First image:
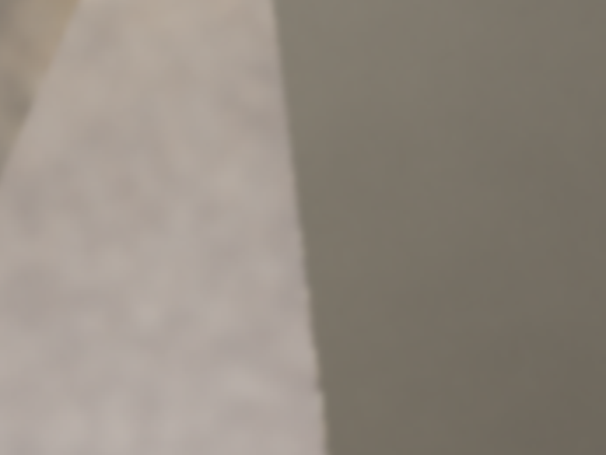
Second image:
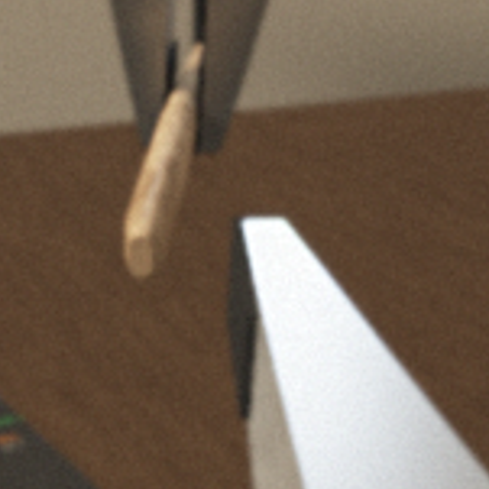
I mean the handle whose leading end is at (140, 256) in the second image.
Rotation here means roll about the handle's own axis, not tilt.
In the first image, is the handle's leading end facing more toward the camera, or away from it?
Away
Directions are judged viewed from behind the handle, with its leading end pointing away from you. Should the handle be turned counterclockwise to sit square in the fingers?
Yes
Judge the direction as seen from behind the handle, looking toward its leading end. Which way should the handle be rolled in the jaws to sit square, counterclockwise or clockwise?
Counterclockwise
